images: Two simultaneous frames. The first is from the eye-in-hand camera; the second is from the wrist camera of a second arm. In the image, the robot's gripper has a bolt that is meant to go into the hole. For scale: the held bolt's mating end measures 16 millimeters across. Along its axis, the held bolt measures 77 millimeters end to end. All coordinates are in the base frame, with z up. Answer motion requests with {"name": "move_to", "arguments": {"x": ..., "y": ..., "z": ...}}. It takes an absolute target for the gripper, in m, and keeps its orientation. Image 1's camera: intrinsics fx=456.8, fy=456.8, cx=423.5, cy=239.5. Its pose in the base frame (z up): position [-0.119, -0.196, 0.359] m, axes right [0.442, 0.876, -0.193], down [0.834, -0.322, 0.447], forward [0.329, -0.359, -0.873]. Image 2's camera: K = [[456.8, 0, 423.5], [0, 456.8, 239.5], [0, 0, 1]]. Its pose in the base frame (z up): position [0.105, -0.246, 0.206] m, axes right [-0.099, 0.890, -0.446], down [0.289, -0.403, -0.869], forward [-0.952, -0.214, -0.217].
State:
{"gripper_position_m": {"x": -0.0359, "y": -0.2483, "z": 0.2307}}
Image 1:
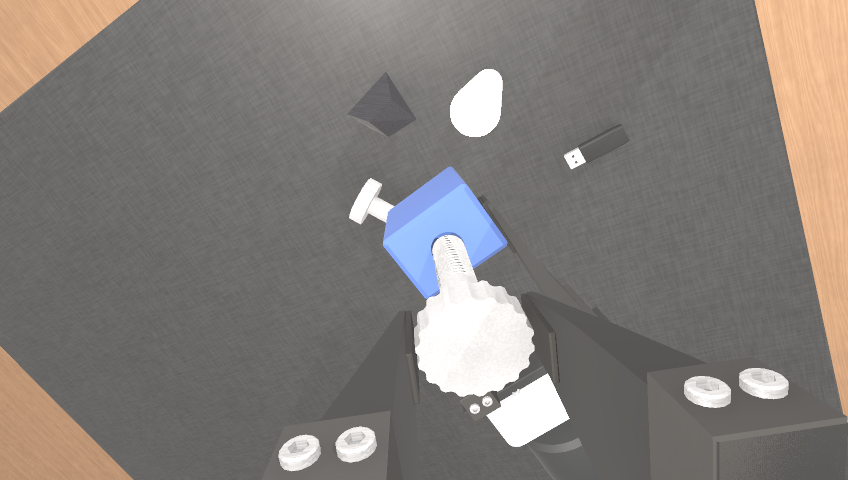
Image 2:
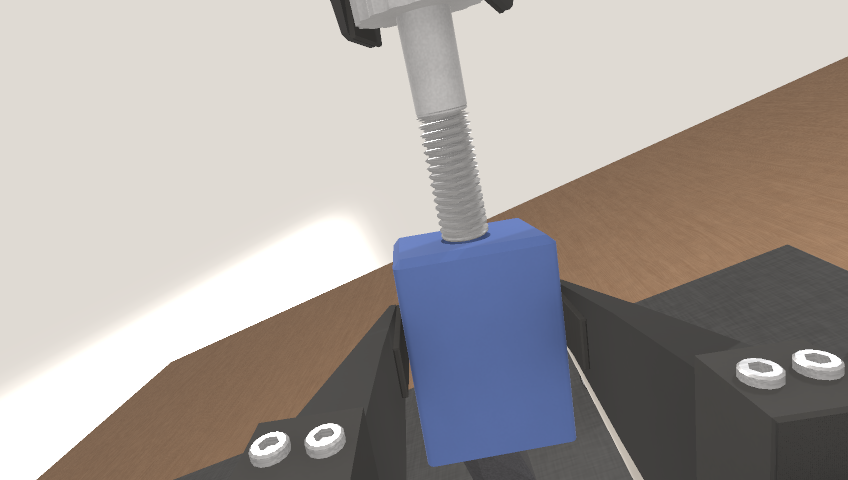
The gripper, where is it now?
{"x": -0.0359, "y": -0.2483, "z": 0.2307}
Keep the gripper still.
{"name": "move_to", "arguments": {"x": -0.0359, "y": -0.2483, "z": 0.2307}}
